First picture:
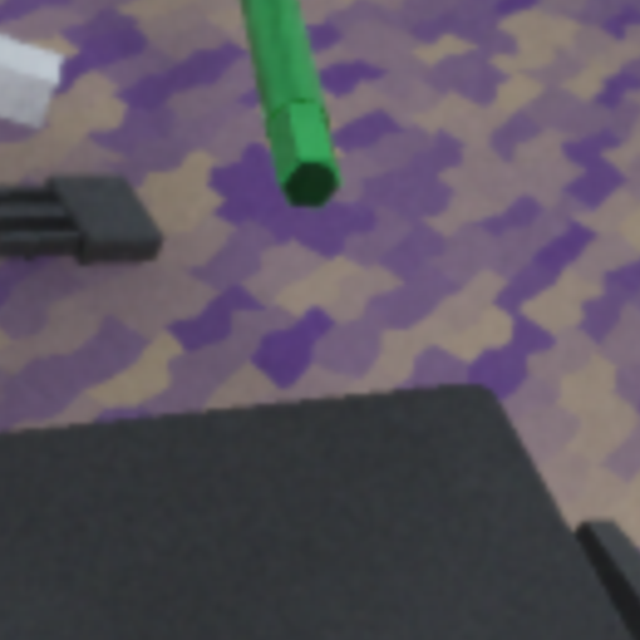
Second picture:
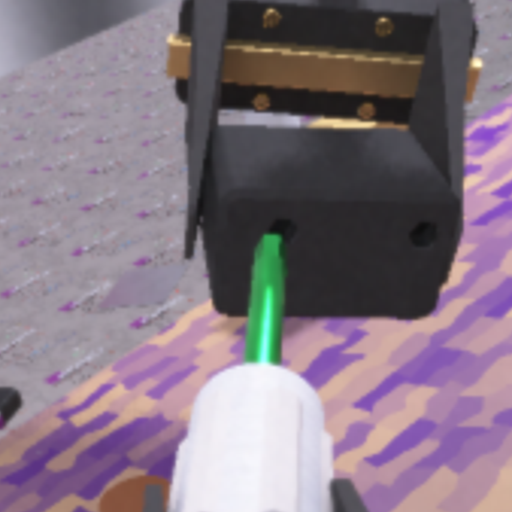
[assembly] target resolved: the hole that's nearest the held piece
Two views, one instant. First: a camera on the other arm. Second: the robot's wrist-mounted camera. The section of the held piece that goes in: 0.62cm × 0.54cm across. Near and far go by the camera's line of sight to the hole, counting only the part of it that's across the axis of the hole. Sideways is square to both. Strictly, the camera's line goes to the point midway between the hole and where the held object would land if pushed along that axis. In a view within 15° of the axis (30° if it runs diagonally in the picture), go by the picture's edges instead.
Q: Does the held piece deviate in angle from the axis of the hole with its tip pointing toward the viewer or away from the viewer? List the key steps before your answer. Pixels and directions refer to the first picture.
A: Tip at x=310, y=185
30 mm back along its center line: x=275, y=28
If it were straight, that would be at x=232, y=27
The difference has a component of 18.6 px away from the viewer
At about 8.26 px/mm, that's 18.6 / 8.26 = 2.3 mm
Its rear end leans asin(2.3 / 30) = 4° that way, so its tip points toward the viewer
Answer: toward
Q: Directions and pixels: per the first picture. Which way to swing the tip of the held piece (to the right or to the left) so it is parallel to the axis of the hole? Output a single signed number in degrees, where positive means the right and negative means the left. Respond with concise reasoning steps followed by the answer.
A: Tip at x=310, y=185
30 mm back along its center line: x=275, y=28
If it were straight, that would be at x=232, y=27
The difference has a component of 39.4 px to the right
At about 9.78 px/mm, that's 39.4 / 9.78 = 4.0 mm
Its rear end leans asin(4.0 / 30) = 8° that way, so its tip points to the left
Answer: 8
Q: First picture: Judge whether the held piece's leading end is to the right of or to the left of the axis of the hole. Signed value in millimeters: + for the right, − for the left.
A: 10.2
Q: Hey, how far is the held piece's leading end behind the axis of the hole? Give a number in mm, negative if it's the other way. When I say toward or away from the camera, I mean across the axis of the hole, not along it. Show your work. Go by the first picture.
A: The first picture: tip at x=310, y=185, hole at x=308, y=470
The second picture: tip at x=271, y=247, hole at x=282, y=232
Let g be the gap along the axis, d the offset away from the first picture's camera, and s the offset to the right in the first picture
s ≈ 10.2 mm
In the first picture it looks 24.3 mm out along the axis: 0.73 g - 0.68 d + 0.04 s = 24.3
In the second picture it looks 1.8 mm out along the axis: 0.42 g + 0.59 d - 0.69 s = 1.8
Solving: g = 28.1 mm, d = -5.0 mm
Answer: -5.0
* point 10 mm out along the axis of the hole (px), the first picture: x=277, y=392
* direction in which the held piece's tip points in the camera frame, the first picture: [0.00, 0.72, -0.70]
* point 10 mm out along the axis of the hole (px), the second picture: x=288, y=251
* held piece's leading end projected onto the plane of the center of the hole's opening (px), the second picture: x=256, y=194
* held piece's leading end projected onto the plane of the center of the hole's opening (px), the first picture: x=408, y=380
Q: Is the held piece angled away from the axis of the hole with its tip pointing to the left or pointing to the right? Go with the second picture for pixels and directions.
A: right
